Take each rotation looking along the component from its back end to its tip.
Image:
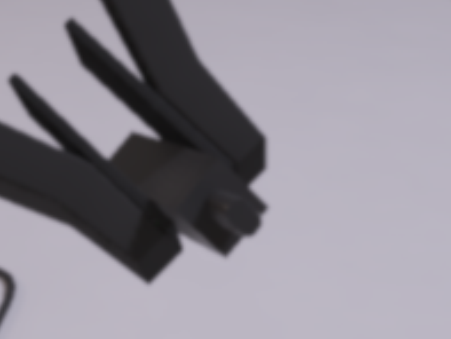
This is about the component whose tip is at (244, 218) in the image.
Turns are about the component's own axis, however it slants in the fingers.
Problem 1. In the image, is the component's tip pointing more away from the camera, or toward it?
Toward
